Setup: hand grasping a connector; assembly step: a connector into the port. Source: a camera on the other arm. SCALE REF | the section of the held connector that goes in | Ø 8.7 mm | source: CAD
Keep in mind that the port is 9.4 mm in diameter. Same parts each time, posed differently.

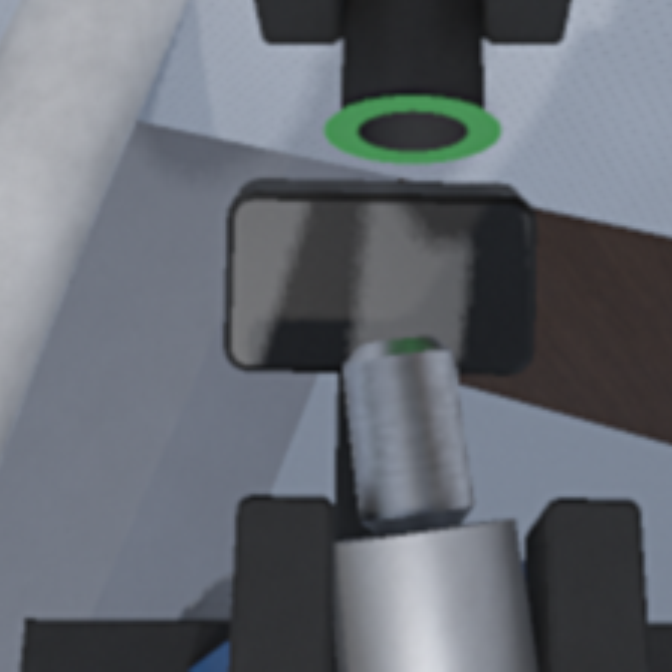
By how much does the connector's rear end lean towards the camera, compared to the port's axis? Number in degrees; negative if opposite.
-9.6
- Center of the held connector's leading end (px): (396, 342)
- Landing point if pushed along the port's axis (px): (397, 125)

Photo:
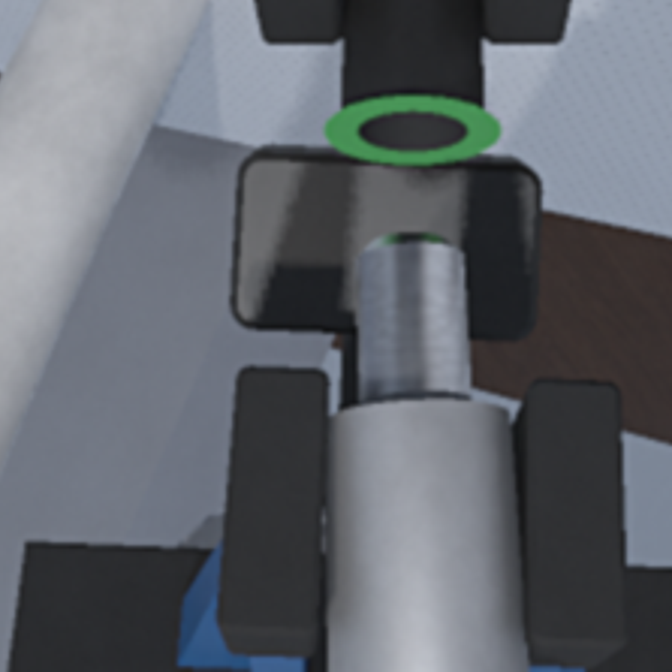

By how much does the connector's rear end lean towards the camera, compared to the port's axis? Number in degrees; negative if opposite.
-1.9
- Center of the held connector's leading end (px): (408, 242)
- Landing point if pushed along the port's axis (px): (408, 132)

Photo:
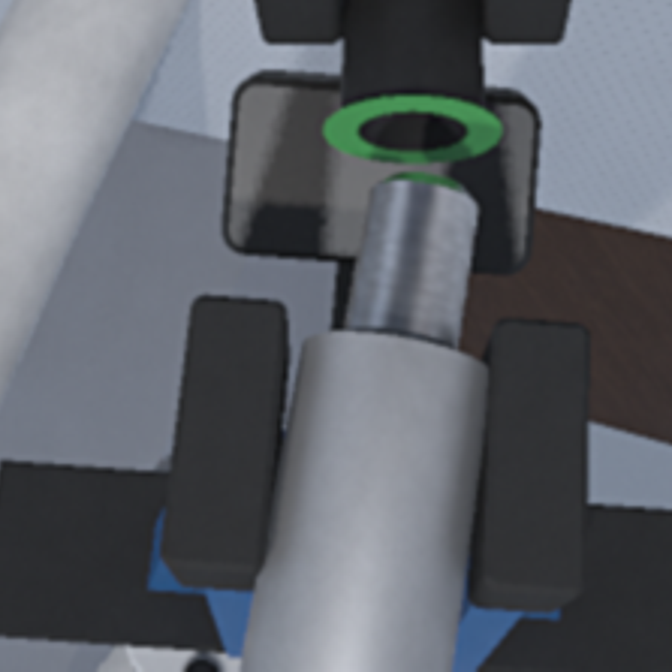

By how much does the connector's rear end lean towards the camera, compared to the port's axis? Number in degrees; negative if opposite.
-0.6
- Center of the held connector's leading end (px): (425, 185)
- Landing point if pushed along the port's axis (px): (425, 107)

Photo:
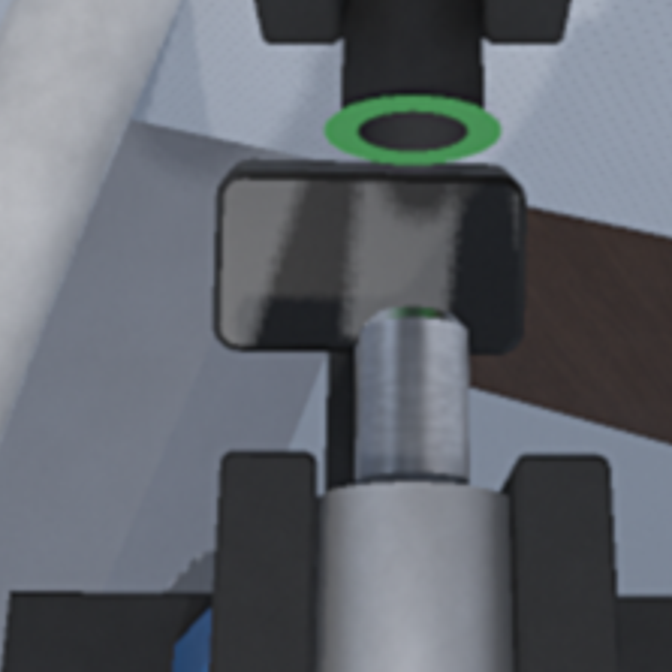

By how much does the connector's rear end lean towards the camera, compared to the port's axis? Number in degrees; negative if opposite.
0.0
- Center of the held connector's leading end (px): (412, 317)
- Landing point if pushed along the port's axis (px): (412, 131)

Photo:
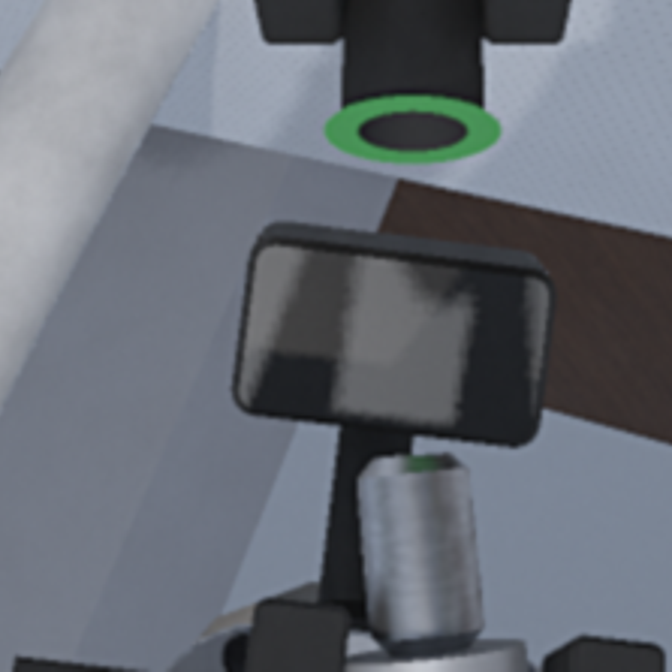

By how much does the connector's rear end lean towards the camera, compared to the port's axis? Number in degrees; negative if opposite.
-9.7
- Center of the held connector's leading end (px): (412, 456)
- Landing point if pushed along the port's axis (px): (412, 141)

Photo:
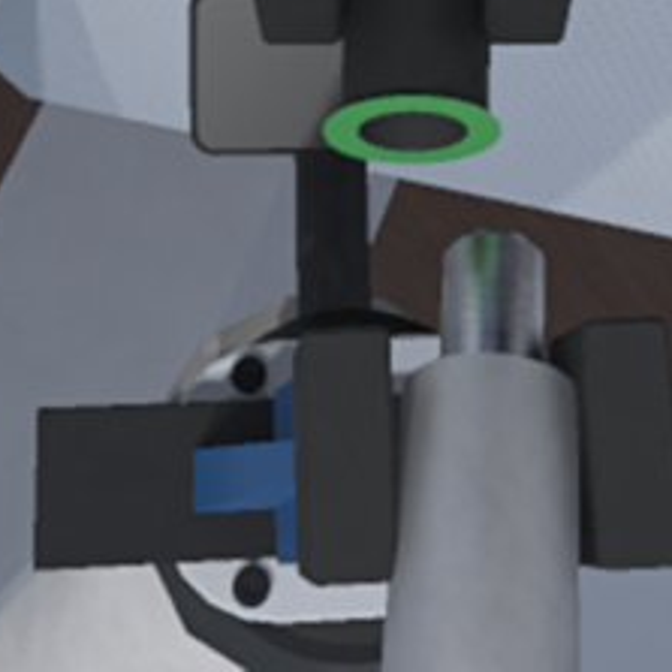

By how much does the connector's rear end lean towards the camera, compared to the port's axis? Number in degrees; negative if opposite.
13.1
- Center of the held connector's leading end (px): (494, 246)
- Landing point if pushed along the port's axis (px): (492, 176)

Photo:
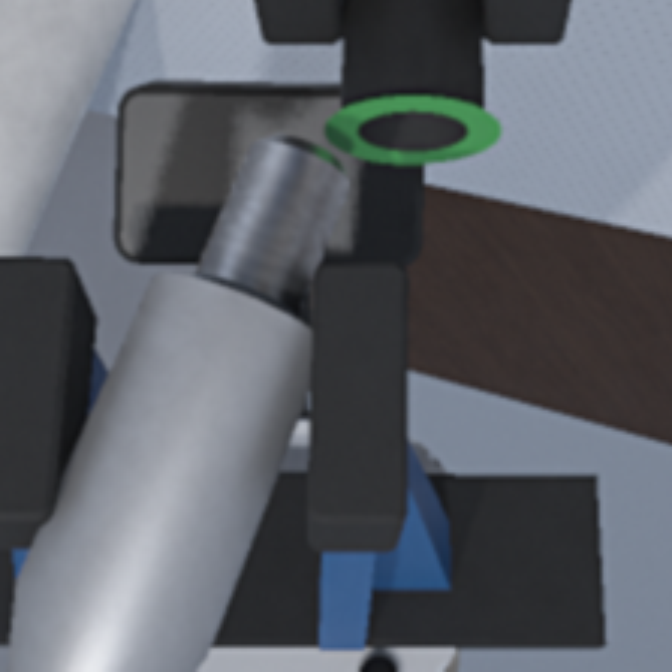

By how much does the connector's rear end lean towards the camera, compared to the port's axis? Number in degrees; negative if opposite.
-1.6
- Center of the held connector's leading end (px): (305, 152)
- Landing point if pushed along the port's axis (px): (307, 111)

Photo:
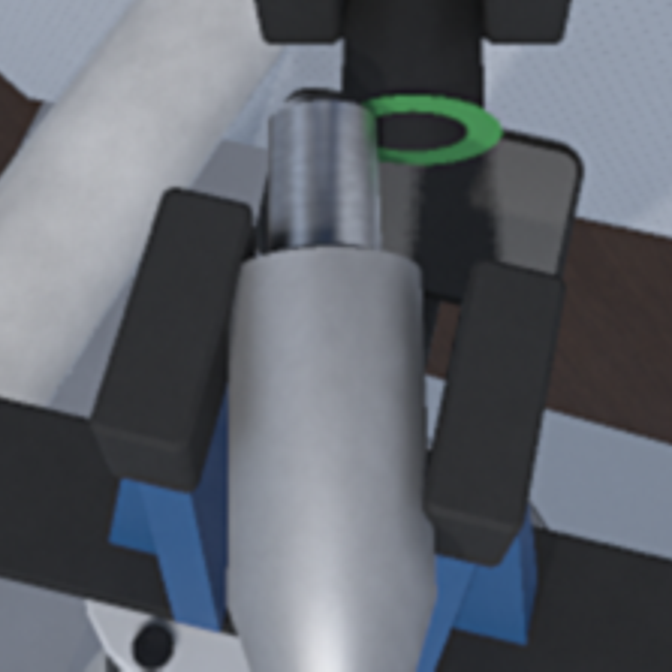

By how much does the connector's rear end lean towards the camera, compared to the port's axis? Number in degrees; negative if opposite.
-0.1
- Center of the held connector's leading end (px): (321, 107)
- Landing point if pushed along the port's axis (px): (321, 101)
